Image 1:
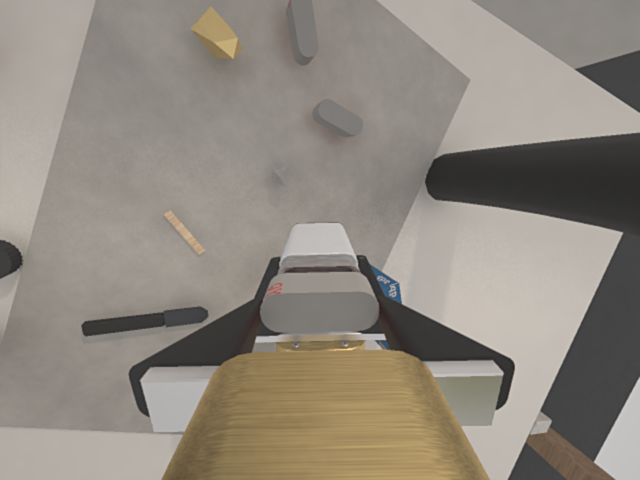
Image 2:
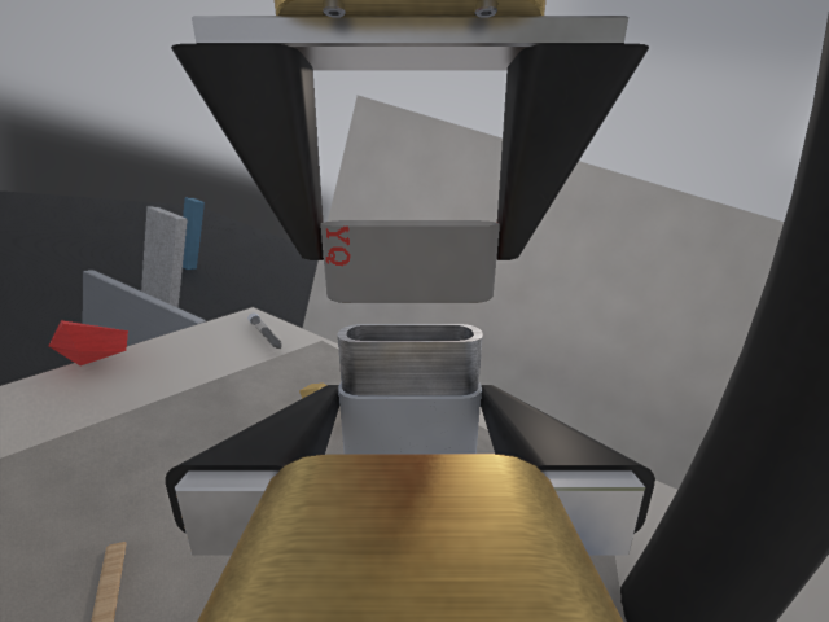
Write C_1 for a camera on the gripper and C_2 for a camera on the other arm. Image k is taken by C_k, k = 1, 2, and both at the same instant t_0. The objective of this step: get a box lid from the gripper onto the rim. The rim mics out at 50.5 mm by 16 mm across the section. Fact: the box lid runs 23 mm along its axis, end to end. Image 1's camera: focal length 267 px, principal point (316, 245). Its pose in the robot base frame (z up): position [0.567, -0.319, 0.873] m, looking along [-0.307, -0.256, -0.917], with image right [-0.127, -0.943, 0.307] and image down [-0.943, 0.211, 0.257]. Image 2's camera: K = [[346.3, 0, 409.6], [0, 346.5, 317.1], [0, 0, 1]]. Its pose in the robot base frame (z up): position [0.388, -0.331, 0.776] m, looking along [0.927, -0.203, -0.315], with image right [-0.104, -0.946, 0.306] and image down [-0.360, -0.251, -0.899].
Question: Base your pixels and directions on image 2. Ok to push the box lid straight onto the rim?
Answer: Yes. It's lined up and straight, so guide it straight on.
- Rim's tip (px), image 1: (318, 279)
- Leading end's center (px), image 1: (319, 289)
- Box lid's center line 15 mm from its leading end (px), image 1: (319, 303)
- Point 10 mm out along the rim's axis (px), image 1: (319, 286)
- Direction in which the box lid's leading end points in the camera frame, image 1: [0.00, -0.30, 0.96]
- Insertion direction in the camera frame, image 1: [0.00, -0.30, 0.96]
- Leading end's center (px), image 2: (410, 294)
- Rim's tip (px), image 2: (410, 332)
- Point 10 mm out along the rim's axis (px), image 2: (410, 305)
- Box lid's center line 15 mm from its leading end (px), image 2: (410, 249)
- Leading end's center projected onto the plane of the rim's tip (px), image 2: (410, 332)
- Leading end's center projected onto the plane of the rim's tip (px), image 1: (318, 279)
